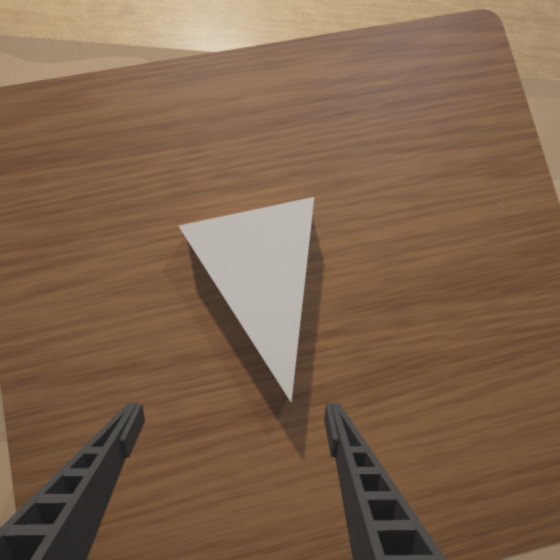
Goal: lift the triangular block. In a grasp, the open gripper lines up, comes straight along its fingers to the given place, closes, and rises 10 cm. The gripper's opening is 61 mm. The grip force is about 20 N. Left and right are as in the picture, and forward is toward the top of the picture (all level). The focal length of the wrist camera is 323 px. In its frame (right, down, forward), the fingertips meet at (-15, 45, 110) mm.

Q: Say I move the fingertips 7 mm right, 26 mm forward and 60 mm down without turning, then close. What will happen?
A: It's held firmly, and lifts cleanly.

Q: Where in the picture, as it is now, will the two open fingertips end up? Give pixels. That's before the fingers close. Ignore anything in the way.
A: (201, 326) and (316, 328)

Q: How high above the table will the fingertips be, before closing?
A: 7 mm
